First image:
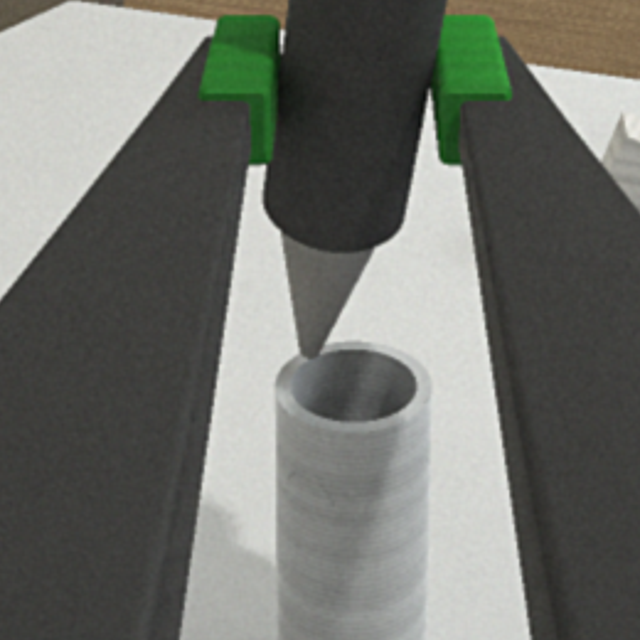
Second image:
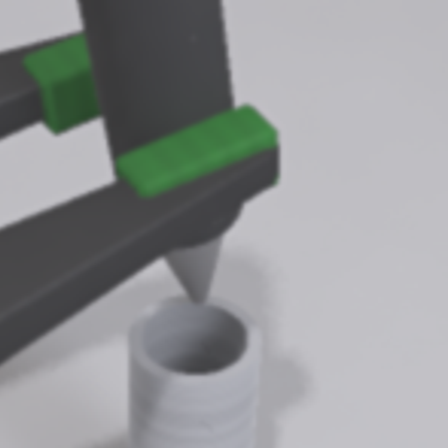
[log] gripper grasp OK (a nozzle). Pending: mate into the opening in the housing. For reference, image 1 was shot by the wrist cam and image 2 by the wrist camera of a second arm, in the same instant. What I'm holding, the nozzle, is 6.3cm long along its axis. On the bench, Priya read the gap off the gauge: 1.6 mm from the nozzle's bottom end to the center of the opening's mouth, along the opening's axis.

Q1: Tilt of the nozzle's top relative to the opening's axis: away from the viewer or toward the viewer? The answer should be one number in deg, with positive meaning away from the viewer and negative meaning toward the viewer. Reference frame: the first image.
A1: -13.2
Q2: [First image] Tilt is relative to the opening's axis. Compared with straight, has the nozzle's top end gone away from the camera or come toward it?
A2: Toward
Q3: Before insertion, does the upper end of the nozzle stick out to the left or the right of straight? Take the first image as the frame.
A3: right
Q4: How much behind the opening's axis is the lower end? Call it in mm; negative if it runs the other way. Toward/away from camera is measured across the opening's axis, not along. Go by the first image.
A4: 3
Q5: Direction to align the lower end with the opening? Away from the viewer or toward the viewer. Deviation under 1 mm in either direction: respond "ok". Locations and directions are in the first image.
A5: toward
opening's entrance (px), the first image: (353, 384)
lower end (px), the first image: (309, 351)
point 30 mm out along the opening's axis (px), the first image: (355, 78)
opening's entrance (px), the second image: (194, 338)
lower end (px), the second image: (199, 297)
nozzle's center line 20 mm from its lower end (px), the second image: (180, 184)
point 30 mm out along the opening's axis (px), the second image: (203, 114)
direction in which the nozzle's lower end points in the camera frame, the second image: [0.14, 0.50, 0.86]
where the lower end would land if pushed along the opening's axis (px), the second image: (198, 307)
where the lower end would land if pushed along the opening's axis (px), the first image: (309, 365)
